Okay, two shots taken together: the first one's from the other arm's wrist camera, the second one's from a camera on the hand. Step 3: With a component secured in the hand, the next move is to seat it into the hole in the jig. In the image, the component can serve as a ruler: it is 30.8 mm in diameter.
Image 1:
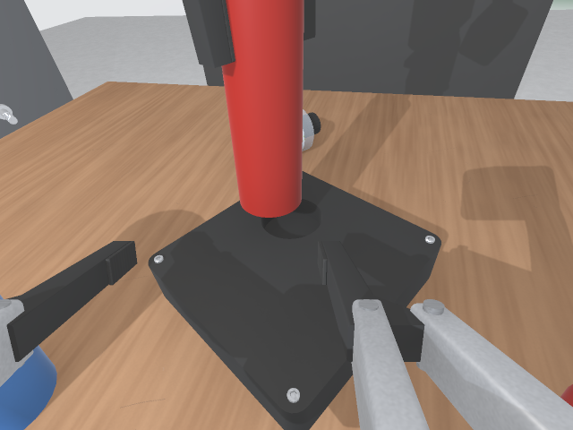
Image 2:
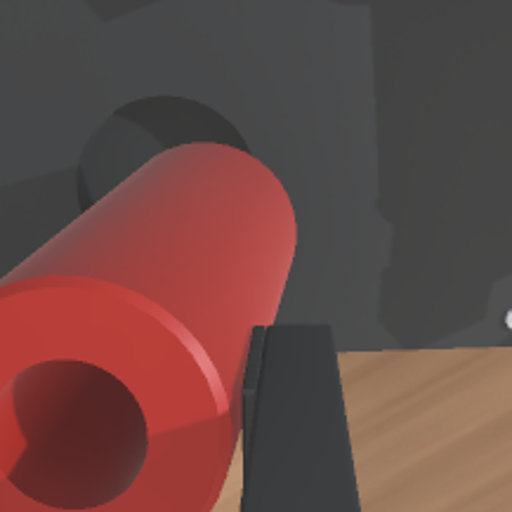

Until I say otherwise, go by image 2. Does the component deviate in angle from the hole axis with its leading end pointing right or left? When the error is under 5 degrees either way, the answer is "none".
none
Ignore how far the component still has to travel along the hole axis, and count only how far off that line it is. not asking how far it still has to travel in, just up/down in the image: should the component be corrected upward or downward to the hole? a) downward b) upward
b
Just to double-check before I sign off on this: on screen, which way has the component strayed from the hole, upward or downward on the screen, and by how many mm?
Downward, 5.2 mm
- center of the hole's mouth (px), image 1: (291, 216)
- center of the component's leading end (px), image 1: (270, 198)
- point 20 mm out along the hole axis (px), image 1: (289, 186)
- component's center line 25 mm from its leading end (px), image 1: (268, 153)
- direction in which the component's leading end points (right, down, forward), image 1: [0.02, 0.78, 0.63]
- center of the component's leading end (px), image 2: (205, 232)
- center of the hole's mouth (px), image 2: (167, 186)
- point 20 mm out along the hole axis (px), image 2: (152, 208)
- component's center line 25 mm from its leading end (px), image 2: (181, 268)
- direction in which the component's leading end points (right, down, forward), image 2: [0.04, -0.22, 0.98]
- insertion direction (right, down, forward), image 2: [-0.01, -0.22, 0.98]
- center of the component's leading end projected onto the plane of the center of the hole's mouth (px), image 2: (213, 214)
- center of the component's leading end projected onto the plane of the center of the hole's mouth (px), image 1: (273, 220)
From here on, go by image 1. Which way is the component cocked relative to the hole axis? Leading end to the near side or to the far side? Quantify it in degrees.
2 degrees to the near side
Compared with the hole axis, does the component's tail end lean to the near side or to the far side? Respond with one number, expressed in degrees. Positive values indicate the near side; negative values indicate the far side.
-2
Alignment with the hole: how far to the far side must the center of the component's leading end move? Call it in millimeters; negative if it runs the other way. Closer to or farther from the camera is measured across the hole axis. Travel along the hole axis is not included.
+1.2
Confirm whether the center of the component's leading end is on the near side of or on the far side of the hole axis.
near side
